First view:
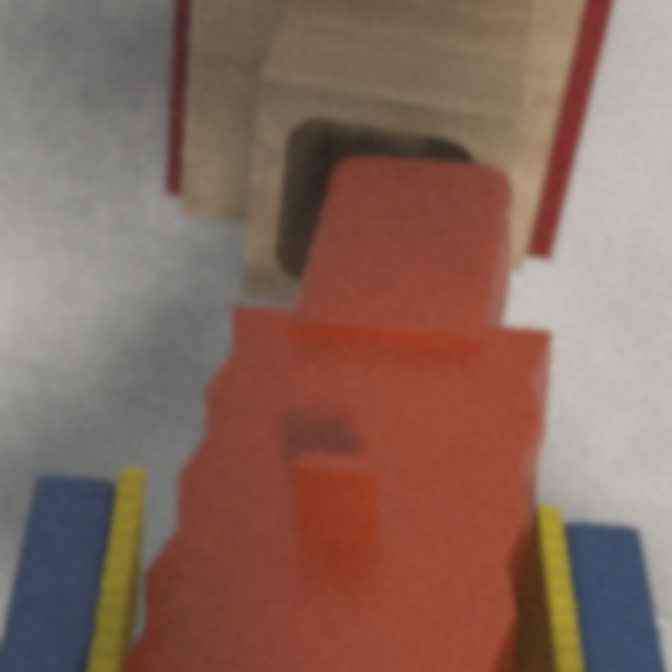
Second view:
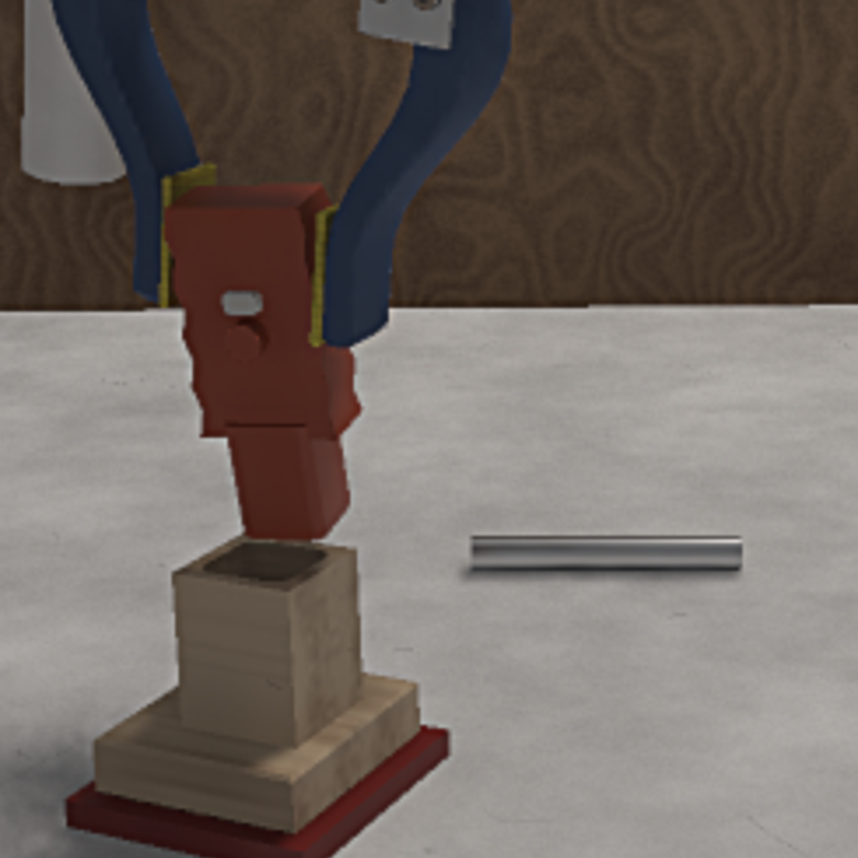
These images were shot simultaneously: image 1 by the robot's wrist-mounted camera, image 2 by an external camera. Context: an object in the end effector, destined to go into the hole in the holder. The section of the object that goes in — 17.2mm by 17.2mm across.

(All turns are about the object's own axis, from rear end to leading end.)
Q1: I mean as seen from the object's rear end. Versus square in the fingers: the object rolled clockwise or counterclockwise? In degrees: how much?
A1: 10° counterclockwise
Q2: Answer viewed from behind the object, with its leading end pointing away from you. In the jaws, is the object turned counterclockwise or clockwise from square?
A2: Counterclockwise
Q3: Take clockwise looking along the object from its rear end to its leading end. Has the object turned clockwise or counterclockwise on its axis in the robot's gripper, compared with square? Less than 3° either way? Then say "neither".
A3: Counterclockwise
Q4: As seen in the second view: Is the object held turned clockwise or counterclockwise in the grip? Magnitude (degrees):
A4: 10° counterclockwise
